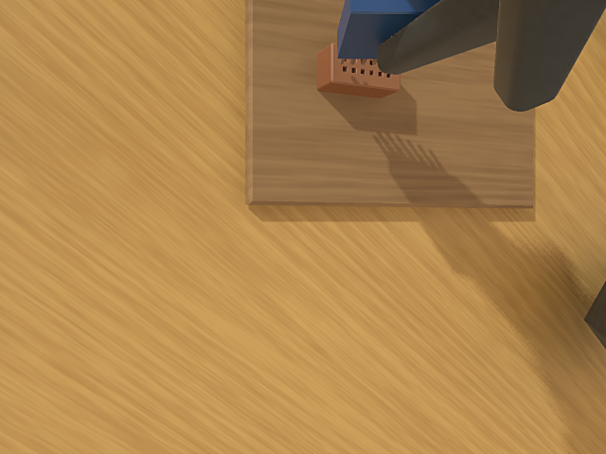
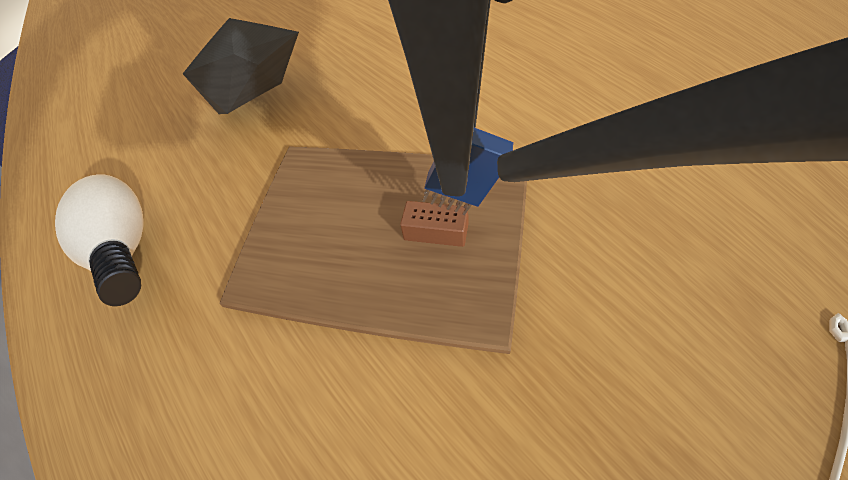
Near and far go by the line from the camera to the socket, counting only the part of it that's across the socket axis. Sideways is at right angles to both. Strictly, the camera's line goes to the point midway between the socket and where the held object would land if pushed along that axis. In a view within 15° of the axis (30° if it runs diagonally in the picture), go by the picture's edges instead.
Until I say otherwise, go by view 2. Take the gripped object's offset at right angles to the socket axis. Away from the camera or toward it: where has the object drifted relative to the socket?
Toward it
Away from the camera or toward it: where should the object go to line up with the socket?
Away from it
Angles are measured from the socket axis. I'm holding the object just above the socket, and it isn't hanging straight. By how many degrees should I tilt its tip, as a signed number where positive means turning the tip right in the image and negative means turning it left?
21°
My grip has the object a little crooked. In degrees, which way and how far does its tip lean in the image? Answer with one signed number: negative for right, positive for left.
21°
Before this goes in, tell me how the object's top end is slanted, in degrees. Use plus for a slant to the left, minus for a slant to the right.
-21°
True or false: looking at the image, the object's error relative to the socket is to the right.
True
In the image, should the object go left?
Yes
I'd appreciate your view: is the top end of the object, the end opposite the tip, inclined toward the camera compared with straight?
Yes
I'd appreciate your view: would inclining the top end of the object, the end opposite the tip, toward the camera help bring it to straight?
No
